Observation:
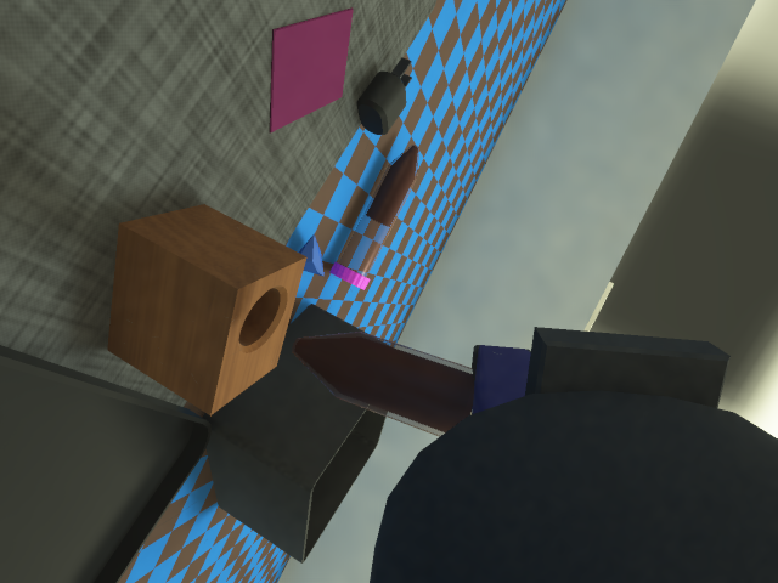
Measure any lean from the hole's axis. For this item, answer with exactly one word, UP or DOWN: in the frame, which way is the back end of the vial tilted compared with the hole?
UP

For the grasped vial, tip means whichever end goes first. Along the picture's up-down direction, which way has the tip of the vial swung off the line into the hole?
Downward

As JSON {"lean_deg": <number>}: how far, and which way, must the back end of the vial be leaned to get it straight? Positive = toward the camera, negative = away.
{"lean_deg": -6.9}

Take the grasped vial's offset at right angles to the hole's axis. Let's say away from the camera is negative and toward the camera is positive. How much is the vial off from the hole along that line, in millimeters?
+12.1 mm
